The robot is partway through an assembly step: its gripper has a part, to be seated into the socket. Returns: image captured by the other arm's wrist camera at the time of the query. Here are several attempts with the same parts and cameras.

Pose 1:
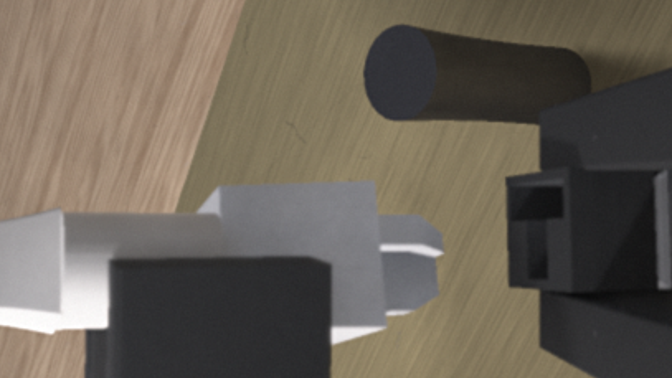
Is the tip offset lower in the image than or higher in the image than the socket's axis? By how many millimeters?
lower, 4.4 mm
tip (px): (432, 267)
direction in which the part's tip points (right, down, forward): [0.93, 0.02, 0.38]

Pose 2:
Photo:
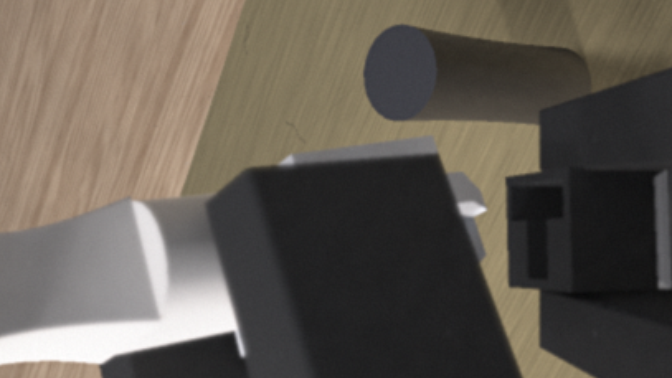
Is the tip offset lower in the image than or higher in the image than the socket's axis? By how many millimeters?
higher, 0.2 mm
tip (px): (470, 229)
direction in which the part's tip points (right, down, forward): [0.78, -0.08, 0.62]
